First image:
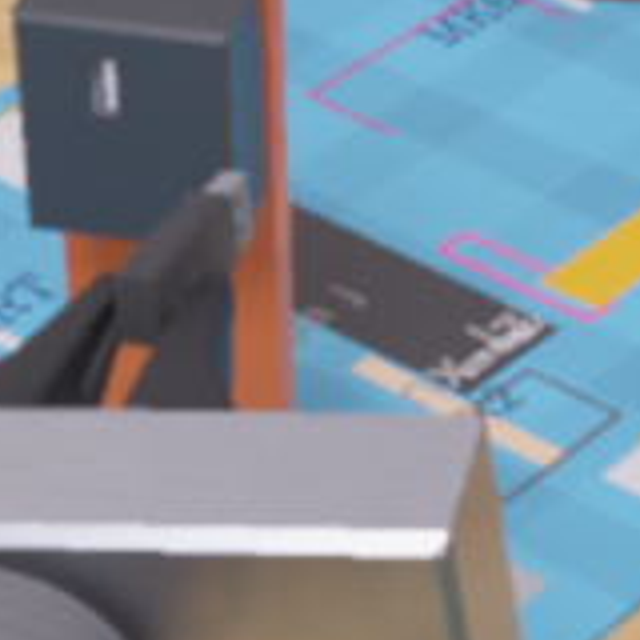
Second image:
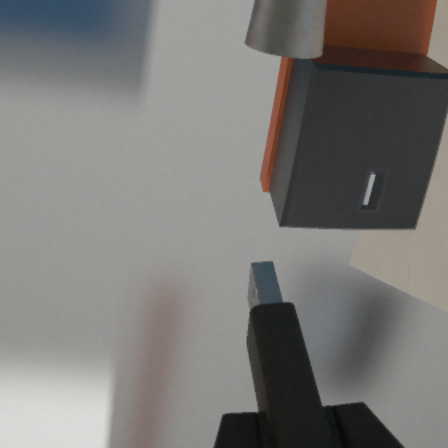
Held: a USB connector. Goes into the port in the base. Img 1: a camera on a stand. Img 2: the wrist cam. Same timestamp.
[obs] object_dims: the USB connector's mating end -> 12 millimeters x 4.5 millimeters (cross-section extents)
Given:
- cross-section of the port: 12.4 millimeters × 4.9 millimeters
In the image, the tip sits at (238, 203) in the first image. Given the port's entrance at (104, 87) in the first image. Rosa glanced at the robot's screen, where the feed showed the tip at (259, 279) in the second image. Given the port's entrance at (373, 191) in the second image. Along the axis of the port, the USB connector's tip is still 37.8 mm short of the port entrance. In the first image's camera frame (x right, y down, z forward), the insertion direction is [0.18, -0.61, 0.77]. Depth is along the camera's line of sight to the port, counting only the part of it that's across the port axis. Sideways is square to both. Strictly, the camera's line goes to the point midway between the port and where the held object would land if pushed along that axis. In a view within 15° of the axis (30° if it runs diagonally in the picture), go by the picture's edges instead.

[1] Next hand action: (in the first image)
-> Tilt the USB connector's back end 9° to the right and 8° further from the camera, pivoting on its tip. Twist it 8° clockwise, as seen from its back end. Shift the USB connector 31 mm to the left and 18 mm further from the camera. Then push it straight in.
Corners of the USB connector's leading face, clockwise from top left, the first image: (222, 171), (246, 172), (253, 236), (229, 235)
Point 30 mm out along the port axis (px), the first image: (57, 173)
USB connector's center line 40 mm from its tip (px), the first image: (157, 291)
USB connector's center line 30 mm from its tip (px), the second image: (286, 399)
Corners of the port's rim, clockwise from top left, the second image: (370, 171), (386, 171), (376, 210), (359, 209)
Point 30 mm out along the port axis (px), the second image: (410, 248)
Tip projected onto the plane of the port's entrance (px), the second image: (244, 196)
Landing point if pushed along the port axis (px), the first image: (290, 93)
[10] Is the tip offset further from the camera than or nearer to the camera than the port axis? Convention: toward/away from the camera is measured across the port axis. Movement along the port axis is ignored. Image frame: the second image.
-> Nearer
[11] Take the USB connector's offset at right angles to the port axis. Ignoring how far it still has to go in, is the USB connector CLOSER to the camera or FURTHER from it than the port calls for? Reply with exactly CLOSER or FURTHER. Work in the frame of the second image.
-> CLOSER
